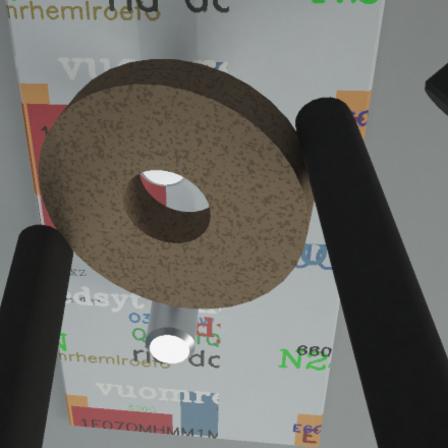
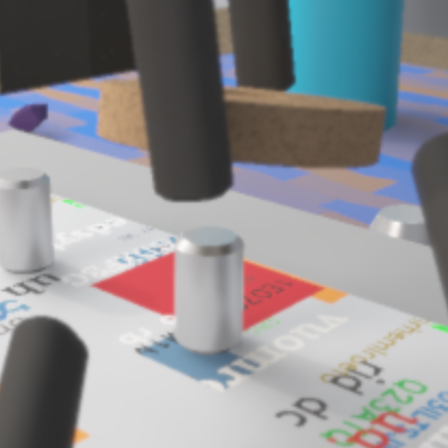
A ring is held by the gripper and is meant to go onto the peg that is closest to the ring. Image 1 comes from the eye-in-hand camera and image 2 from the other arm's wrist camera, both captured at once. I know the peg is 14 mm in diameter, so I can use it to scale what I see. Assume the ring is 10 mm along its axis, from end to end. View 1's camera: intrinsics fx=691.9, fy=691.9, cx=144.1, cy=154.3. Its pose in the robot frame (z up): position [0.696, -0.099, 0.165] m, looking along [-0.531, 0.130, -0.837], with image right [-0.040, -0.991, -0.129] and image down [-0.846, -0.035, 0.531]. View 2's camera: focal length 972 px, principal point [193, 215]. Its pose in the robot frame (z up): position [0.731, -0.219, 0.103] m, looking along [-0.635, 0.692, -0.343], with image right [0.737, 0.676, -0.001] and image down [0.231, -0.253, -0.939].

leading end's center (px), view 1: [180, 177]
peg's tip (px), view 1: [164, 165]
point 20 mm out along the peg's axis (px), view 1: [153, 217]
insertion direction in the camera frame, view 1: [0.13, -0.53, 0.84]
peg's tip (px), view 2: [209, 235]
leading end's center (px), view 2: [237, 146]
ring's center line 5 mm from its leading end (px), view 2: [240, 119]
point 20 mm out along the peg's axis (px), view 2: [209, 139]
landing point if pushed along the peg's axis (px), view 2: [235, 259]
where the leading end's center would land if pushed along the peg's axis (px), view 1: [189, 121]

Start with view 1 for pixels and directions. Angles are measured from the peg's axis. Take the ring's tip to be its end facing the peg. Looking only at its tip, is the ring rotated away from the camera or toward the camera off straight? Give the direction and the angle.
Toward the camera, 4°

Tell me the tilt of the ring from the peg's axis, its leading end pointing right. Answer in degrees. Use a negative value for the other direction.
10

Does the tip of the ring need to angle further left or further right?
Further left

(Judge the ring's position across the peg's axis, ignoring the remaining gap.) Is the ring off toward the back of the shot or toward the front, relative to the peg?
Toward the front

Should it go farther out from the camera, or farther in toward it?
Farther out from the camera, 13 mm.

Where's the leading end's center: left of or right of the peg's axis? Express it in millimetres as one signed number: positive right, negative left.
4

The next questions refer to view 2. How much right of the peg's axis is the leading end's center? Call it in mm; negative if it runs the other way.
5

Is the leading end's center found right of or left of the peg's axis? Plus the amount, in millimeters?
right, 5 mm
